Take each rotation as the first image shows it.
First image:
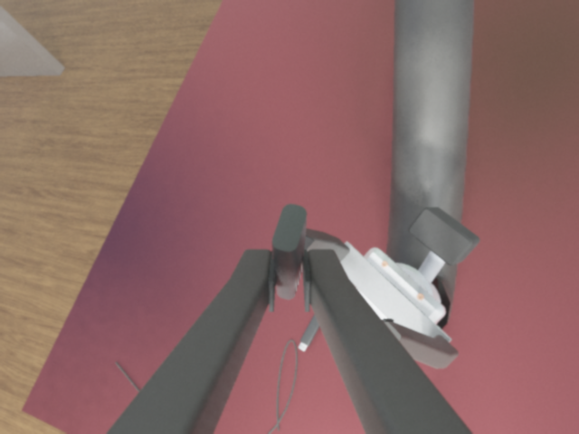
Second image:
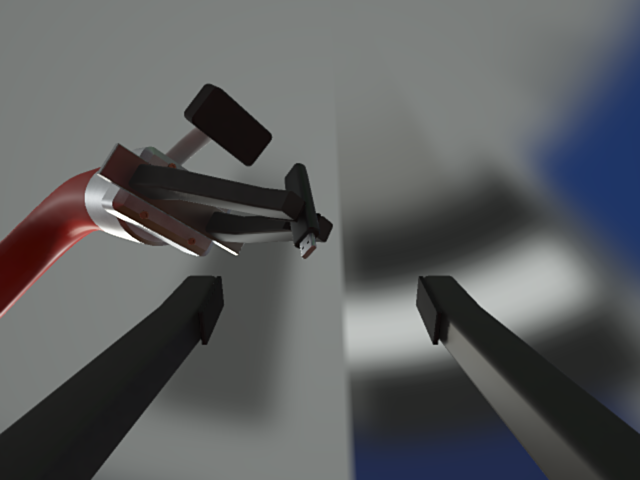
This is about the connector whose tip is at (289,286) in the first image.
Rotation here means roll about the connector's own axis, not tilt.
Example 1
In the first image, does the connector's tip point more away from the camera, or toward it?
Away

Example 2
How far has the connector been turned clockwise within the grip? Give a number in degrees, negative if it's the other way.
16.3

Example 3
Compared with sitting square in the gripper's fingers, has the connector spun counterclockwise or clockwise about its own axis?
Clockwise

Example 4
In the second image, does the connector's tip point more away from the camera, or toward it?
Toward
